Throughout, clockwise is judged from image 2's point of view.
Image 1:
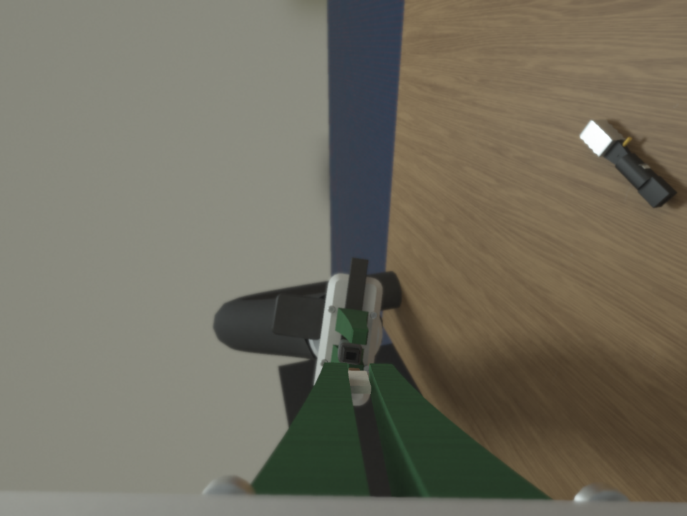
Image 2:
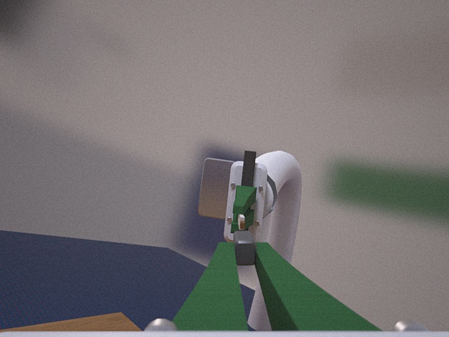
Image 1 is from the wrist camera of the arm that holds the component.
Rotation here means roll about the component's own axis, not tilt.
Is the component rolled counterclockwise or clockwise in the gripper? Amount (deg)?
0.0°

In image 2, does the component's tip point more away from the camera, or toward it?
Toward
